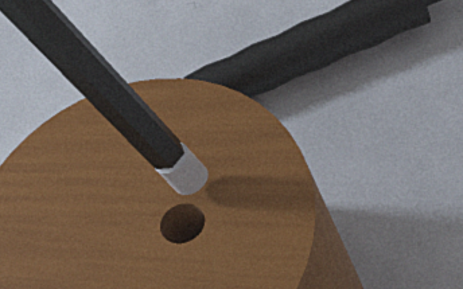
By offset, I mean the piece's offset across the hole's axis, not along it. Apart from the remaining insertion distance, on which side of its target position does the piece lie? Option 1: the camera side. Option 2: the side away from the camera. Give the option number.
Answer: 2
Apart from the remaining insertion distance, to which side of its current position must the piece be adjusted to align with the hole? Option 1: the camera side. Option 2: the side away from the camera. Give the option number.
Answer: 1
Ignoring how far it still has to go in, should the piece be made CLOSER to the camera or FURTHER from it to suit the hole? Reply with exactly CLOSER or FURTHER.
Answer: CLOSER
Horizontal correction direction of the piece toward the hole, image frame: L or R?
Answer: L
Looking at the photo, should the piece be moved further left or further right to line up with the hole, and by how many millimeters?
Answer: Further left, 7 mm
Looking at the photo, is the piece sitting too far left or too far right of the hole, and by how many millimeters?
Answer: Too far right, 7 mm
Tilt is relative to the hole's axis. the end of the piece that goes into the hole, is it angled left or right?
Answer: right
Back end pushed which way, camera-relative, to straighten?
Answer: Toward the camera.
